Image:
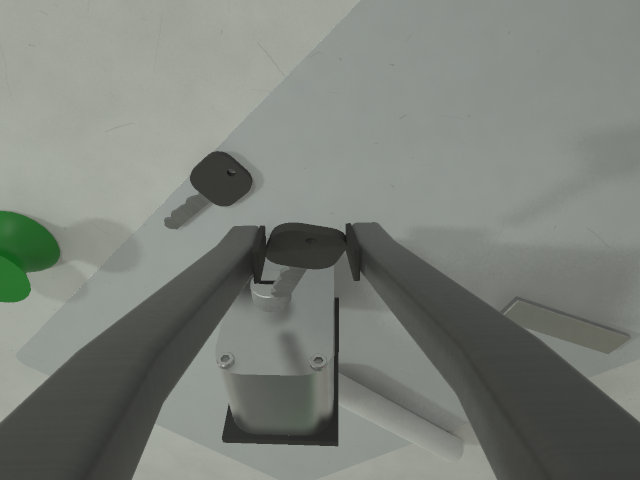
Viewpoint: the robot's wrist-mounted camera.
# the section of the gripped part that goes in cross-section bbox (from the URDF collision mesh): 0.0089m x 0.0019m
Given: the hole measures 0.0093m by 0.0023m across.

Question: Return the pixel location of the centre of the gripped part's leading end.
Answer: (277, 294)

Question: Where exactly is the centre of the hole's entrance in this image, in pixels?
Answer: (270, 282)

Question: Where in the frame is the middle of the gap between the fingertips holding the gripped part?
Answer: (305, 238)

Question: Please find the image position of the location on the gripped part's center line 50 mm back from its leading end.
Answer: (311, 236)

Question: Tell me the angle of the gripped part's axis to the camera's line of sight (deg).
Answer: 25°

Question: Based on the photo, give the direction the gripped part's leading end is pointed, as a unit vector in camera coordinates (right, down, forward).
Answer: [-0.27, 0.46, 0.84]

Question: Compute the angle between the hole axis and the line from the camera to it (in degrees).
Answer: 45°

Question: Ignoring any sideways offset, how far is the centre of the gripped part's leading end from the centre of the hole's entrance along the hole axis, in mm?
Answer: 3.0 mm

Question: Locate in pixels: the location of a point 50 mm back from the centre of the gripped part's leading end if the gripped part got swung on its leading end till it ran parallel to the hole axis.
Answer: (265, 193)

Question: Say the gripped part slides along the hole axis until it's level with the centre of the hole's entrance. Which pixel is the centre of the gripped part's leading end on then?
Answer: (278, 299)

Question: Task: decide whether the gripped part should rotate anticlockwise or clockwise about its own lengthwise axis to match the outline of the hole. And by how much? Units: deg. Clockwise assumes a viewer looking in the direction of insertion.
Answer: Clockwise, 4°

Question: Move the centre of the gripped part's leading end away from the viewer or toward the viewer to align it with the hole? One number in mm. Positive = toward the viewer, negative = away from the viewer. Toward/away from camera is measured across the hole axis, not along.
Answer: -10.7

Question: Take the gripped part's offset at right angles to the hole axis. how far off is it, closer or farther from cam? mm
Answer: closer, 10.7 mm

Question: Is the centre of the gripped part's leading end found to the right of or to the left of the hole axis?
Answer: Right

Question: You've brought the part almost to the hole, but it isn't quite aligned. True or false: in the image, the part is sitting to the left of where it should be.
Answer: False

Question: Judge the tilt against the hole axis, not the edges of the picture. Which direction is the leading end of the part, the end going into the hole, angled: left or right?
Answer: left

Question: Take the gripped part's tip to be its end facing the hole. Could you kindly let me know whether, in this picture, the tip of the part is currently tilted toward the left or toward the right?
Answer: The tip is tilted toward the left.

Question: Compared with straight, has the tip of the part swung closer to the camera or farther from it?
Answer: farther

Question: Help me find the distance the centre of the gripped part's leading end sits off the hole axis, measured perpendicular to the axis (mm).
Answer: 11.0 mm
